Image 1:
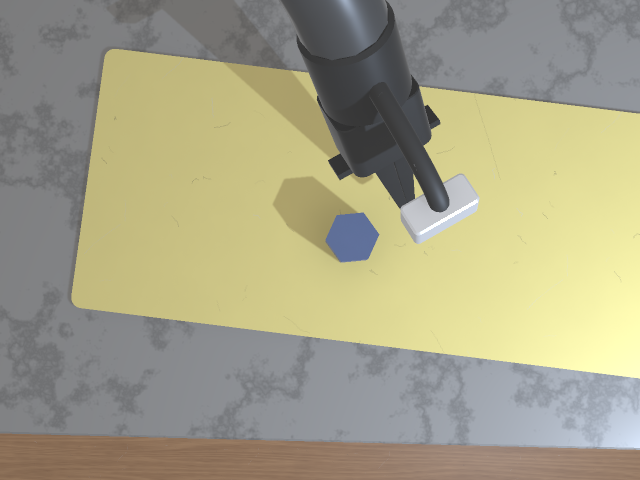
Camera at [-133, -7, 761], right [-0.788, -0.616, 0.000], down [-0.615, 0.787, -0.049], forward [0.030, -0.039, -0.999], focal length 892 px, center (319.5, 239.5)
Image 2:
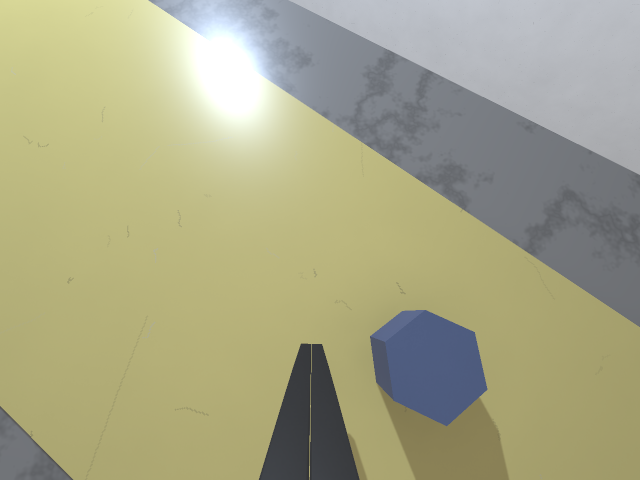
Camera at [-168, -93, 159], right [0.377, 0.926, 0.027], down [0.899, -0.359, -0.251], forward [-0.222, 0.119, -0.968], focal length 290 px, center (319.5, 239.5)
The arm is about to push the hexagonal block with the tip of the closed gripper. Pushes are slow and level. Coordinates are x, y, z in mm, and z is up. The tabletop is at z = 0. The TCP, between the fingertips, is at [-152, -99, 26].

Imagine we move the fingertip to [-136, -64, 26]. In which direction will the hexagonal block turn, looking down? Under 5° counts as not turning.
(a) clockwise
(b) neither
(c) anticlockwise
b
